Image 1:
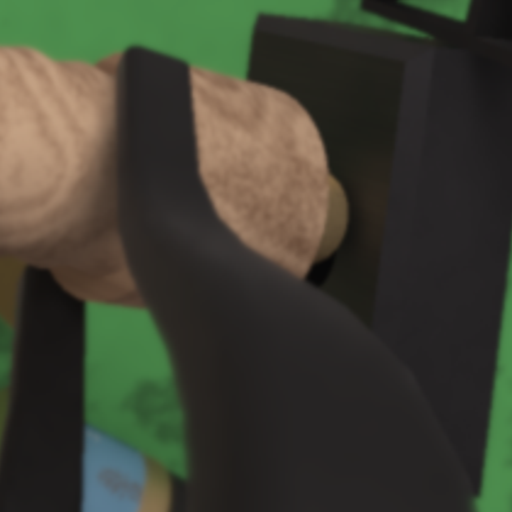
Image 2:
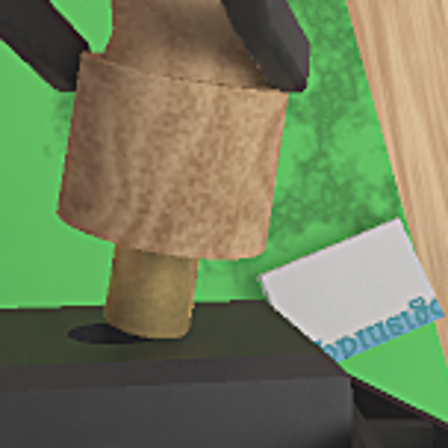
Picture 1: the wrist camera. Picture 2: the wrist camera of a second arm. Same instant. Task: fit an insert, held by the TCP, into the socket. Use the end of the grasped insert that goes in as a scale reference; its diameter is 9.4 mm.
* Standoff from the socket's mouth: 1.5 mm
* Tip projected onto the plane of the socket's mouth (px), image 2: [146, 338]
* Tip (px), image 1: [315, 217]
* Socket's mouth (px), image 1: [306, 241]
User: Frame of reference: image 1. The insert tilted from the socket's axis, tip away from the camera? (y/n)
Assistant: Yes
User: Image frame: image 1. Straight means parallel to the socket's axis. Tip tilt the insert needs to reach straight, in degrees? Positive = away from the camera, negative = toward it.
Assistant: -7.1°
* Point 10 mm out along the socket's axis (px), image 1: [229, 240]
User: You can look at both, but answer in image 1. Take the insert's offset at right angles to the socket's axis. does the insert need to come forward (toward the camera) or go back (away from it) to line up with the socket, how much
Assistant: back, 3.5 mm
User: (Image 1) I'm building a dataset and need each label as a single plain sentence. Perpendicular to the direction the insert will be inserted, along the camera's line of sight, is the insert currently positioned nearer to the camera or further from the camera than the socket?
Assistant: It is positioned nearer to the camera.
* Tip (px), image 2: [146, 324]
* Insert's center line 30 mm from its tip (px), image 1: [88, 168]
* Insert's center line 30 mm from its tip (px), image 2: [188, 47]
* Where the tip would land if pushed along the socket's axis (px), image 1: [327, 217]
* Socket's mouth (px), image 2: [113, 333]
